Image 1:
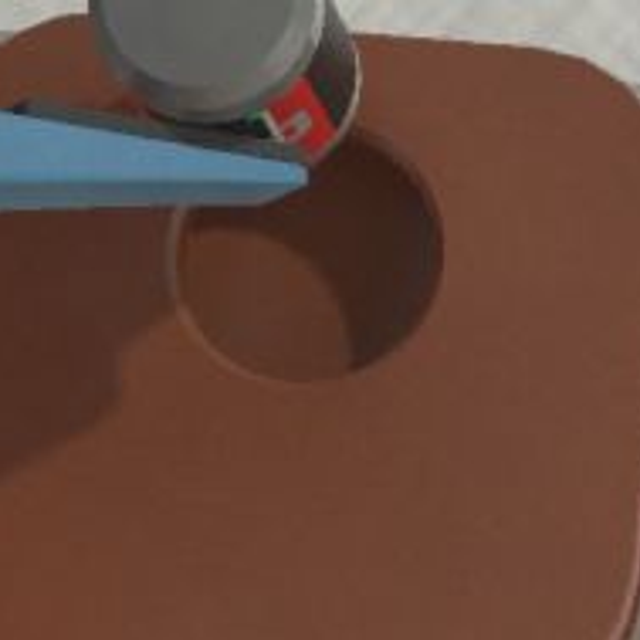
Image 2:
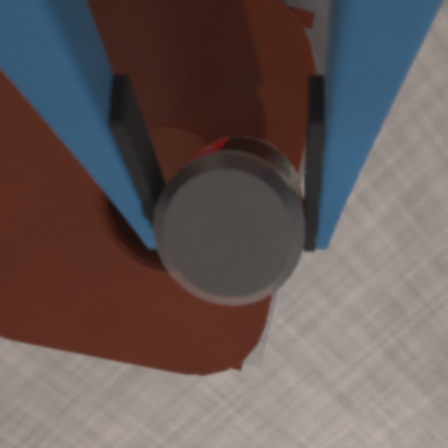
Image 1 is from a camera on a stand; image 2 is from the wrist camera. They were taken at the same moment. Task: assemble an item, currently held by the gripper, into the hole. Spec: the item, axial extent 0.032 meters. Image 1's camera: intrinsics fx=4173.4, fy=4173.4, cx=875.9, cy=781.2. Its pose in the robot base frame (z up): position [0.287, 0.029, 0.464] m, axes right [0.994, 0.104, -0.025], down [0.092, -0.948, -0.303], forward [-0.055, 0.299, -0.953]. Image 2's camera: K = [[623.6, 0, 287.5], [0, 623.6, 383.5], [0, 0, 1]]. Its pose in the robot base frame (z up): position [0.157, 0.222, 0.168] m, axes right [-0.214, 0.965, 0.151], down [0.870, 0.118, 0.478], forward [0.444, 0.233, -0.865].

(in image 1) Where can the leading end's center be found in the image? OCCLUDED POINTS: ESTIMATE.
[255, 87]
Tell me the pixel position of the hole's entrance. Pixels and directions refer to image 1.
[304, 252]
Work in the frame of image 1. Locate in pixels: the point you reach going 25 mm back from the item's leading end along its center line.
[211, 15]
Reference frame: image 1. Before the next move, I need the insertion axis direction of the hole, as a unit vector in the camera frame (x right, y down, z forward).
[0.04, 0.15, 0.99]
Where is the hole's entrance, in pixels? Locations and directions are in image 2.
[168, 201]
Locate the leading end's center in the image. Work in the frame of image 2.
[242, 198]
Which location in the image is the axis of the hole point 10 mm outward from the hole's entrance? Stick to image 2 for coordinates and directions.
[160, 210]
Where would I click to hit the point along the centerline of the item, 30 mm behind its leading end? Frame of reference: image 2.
[229, 233]
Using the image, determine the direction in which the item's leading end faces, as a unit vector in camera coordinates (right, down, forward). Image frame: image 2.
[0.01, -0.45, 0.89]
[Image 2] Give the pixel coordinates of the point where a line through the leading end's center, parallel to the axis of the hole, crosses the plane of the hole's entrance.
[245, 190]
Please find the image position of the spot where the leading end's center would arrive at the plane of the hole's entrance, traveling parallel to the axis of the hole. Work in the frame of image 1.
[271, 112]
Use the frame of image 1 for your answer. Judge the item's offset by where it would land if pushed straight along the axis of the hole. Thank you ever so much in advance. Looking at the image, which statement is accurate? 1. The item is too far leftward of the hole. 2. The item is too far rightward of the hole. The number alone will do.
1
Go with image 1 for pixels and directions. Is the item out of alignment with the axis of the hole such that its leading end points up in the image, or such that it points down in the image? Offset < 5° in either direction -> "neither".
neither
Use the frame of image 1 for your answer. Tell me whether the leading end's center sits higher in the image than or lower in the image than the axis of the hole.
Higher
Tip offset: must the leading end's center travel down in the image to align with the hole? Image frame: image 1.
Yes
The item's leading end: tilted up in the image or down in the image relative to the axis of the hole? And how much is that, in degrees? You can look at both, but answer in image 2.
0°
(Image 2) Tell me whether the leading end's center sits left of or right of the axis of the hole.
Right
